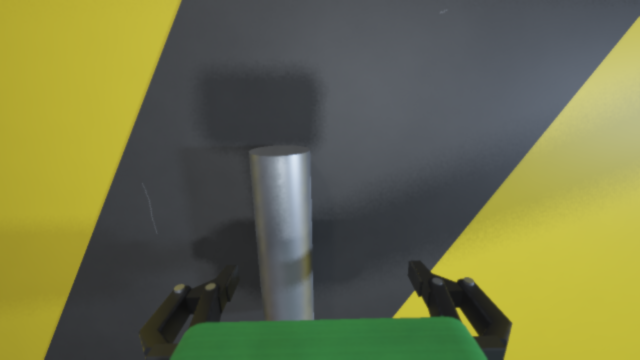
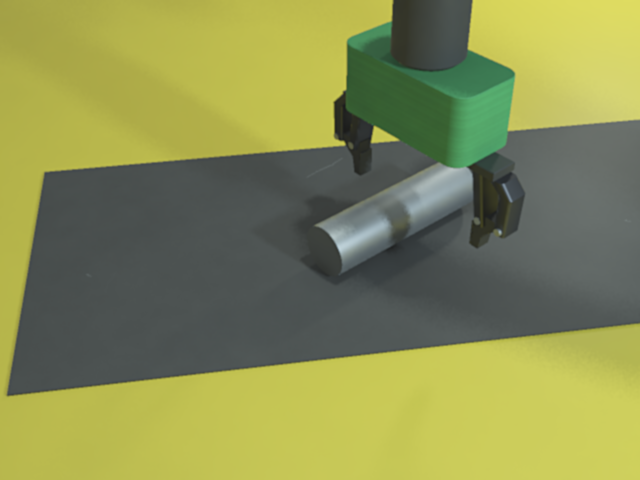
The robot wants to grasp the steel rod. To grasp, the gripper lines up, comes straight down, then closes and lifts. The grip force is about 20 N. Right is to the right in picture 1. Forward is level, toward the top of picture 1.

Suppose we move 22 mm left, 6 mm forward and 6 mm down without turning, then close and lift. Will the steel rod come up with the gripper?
No

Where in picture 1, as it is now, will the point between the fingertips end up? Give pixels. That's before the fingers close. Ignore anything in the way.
(285, 254)

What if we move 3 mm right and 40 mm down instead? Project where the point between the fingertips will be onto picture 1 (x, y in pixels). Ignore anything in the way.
(326, 236)

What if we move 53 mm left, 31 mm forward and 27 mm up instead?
(203, 247)

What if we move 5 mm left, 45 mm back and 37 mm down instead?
(316, 292)

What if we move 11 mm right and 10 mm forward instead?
(343, 255)

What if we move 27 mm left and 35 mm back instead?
(279, 319)

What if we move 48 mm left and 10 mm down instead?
(243, 260)

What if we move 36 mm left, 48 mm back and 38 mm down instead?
(274, 295)
